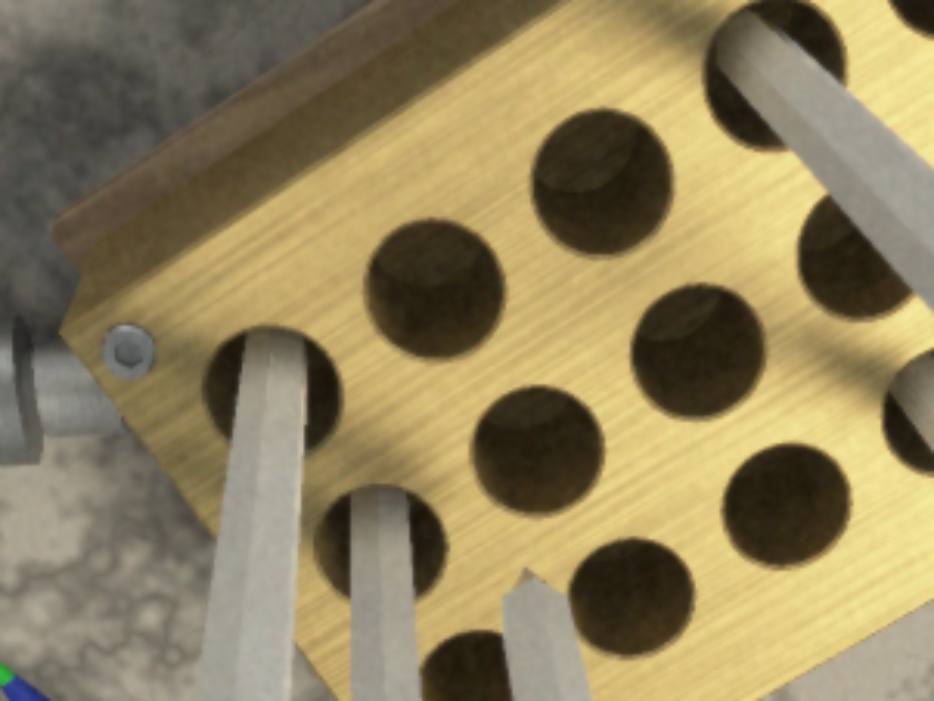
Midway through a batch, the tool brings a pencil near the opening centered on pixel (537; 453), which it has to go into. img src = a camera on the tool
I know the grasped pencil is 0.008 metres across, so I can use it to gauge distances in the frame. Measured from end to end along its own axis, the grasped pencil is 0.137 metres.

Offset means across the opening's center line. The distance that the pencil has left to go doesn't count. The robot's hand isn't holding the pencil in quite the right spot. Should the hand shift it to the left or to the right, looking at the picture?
It should shift it to the right.

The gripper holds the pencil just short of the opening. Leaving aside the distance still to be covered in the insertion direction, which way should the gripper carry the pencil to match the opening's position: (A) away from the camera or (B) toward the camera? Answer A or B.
B

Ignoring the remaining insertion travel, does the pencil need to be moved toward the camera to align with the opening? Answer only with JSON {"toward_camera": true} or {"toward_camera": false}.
{"toward_camera": true}
